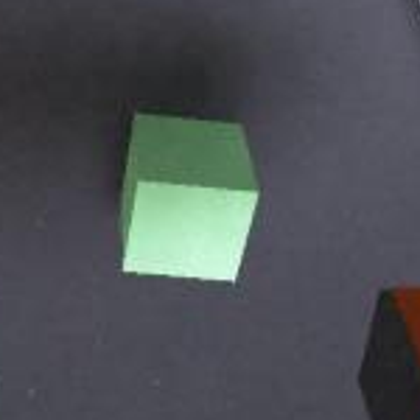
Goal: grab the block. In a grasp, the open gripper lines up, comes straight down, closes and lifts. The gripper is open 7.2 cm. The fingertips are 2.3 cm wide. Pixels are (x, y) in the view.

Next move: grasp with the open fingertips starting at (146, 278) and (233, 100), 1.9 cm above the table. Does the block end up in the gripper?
Yes.
